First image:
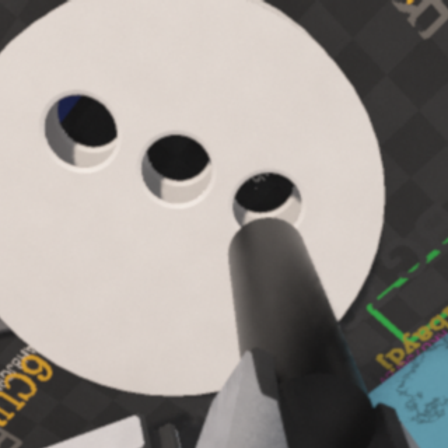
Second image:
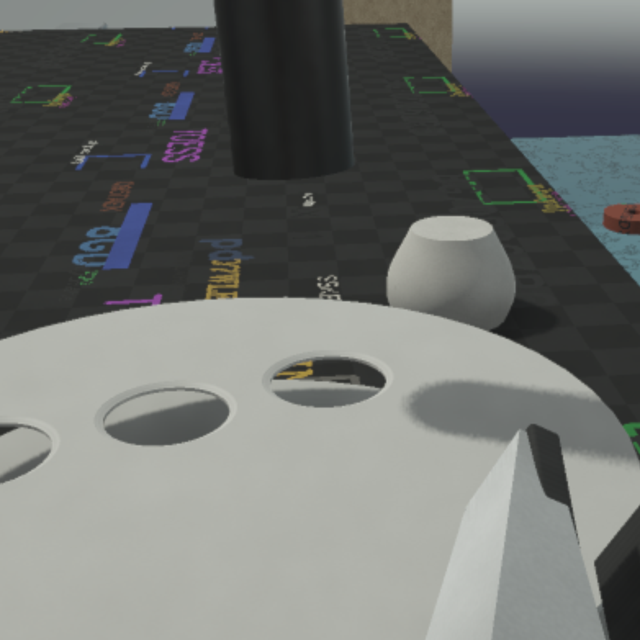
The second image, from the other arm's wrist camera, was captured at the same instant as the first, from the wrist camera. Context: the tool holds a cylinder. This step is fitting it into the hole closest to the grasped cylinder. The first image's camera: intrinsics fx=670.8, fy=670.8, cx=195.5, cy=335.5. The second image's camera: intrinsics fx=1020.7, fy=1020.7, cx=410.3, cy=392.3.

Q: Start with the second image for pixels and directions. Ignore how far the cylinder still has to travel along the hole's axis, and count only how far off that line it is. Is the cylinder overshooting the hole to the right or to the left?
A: left
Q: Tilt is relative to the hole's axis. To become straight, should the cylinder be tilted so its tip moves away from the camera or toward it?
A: It should be tilted so its tip moves away from the camera.
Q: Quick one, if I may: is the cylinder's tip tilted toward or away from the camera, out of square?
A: Toward
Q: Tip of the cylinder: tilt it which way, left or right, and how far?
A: 2° to the left
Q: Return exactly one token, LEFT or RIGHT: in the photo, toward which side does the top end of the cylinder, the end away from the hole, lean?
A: LEFT
